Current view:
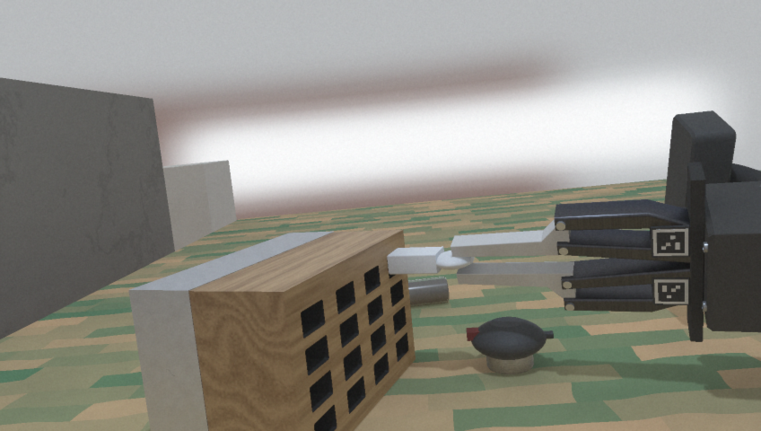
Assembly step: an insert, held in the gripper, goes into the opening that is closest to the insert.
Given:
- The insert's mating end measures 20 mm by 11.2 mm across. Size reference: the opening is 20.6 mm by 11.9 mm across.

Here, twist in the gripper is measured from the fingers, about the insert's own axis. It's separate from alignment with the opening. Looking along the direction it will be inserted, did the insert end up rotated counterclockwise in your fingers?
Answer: No

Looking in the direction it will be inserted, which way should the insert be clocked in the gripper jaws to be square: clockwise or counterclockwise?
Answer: Counterclockwise

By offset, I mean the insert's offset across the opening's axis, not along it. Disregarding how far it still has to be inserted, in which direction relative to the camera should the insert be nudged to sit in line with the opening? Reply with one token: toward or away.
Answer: away

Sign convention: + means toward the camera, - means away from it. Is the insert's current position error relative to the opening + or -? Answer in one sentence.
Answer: The error is +.

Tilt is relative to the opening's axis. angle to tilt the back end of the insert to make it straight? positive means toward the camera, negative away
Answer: +3°

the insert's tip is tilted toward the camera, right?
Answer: yes

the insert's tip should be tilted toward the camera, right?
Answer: no

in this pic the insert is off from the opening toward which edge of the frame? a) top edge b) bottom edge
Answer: a

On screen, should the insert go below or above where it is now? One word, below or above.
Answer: below

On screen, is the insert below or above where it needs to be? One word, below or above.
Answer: above
